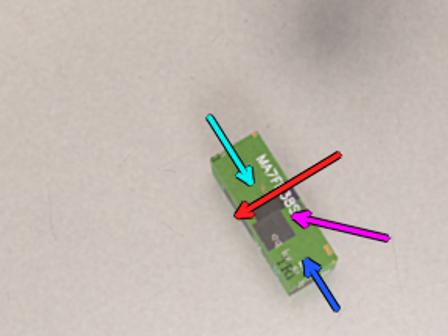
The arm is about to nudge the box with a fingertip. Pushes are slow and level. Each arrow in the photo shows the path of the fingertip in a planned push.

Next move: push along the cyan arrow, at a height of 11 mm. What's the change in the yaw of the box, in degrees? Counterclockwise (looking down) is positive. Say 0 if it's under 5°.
0
